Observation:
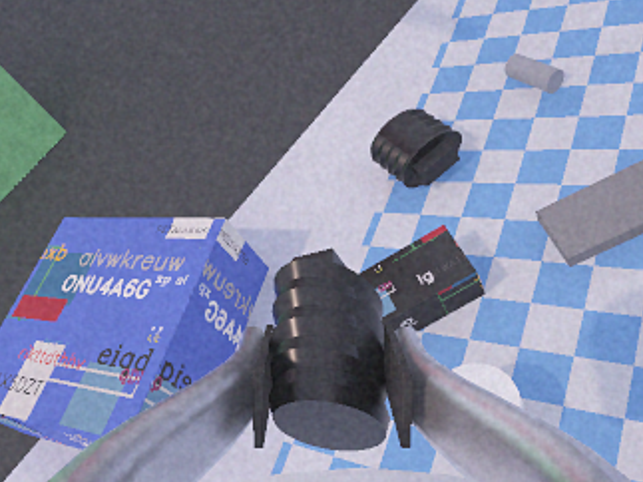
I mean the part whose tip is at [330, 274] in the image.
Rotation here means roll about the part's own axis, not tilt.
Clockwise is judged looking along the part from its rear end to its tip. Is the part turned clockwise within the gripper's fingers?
no
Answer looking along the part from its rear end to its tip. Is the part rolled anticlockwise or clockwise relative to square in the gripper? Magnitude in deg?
anticlockwise, 24.0 degrees
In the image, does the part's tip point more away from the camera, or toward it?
away
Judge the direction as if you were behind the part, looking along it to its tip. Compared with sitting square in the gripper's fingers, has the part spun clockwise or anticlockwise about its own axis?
anticlockwise
